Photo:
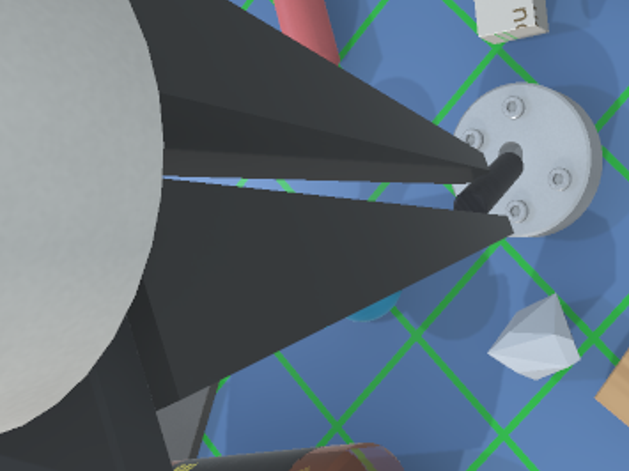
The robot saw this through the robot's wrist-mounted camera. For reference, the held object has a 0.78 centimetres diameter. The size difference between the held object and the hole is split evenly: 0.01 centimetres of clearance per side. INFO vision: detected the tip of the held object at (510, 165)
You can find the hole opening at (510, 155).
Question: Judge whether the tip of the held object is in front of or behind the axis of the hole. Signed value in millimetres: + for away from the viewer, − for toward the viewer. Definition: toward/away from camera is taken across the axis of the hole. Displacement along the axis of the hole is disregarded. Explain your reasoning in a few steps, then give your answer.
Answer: Leading end at (510, 165), hole at (510, 155)
Gap along the axis ≈ 15.8 mm
Pushed straight in, it lands at (533, 169)
Its miss has a component of 25.3 px toward the viewer
Scale that way ≈ 3.14 px/mm
Offset = 25.3 / 3.14 = 8.1 mm
=> -8.1

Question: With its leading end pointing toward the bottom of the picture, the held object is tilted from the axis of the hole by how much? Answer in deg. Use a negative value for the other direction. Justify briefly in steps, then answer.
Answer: Leading end at (510, 165)
30 mm back along its center line: (483, 193)
If it were straight, that would be at (455, 156)
The difference has a component of 31.0 px toward the bottom of the picture
At about 4.21 px/mm, that's 31.0 / 4.21 = 7.4 mm
Its back end leans asin(7.4 / 30) = 14° that way, so its leading end points toward the top of the picture
=> -14

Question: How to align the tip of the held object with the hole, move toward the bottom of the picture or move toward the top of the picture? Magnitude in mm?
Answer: 2.9 mm up

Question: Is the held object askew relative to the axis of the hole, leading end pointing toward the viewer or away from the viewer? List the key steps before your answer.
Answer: Leading end at (510, 165)
30 mm back along its center line: (483, 193)
If it were straight, that would be at (455, 156)
The difference has a component of 30.1 px toward the viewer
At about 3.78 px/mm, that's 30.1 / 3.78 = 8.0 mm
Its back end leans asin(8.0 / 30) = 15° that way, so its leading end points away from the viewer
=> away

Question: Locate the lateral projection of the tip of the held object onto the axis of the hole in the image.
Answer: (485, 150)

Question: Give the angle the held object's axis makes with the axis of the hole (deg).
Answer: 21
